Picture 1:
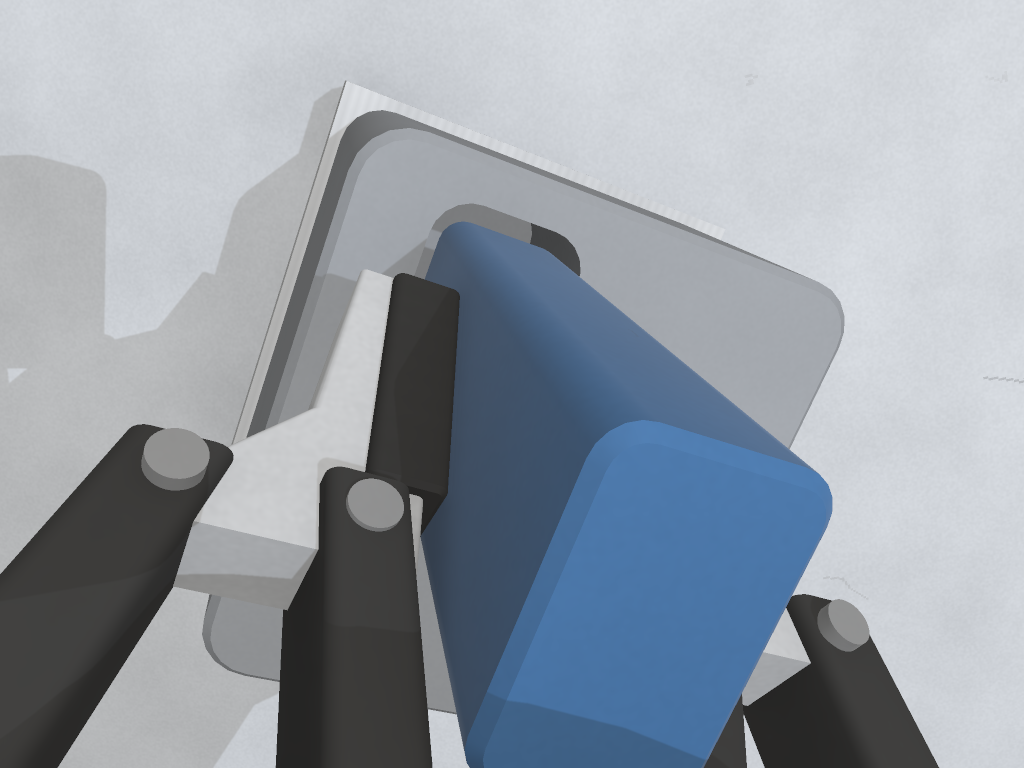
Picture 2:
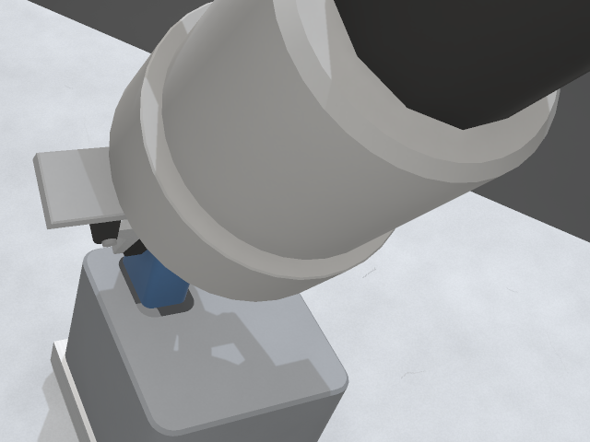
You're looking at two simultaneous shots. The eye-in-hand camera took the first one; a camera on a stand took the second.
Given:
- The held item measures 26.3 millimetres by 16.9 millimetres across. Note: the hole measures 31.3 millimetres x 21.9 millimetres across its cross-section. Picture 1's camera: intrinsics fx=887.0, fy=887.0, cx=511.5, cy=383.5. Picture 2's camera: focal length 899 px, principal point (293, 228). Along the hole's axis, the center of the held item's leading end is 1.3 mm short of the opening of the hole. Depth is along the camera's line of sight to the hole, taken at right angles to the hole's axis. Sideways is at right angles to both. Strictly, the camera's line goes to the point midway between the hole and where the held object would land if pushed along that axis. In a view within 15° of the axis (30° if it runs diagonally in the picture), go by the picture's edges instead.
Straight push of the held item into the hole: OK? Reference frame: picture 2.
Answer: Yes. It's lined up and straight, so push it straight in.
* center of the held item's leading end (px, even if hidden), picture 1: (472, 325)
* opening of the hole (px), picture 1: (480, 326)
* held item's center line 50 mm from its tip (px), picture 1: (563, 484)
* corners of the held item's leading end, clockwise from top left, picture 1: (451, 222), (554, 259), (491, 419), (391, 390)
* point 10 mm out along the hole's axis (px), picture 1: (492, 347)
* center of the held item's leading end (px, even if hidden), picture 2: (153, 280)
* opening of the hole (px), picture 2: (156, 282)
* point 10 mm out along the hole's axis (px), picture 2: (161, 264)
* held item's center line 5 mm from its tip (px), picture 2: (155, 271)
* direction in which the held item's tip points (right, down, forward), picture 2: [-0.28, 0.70, 0.66]
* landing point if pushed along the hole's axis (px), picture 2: (152, 283)
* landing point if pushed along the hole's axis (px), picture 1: (470, 322)
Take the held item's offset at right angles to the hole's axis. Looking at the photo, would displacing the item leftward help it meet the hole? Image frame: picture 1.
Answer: No
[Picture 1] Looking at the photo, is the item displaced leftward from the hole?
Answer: Yes
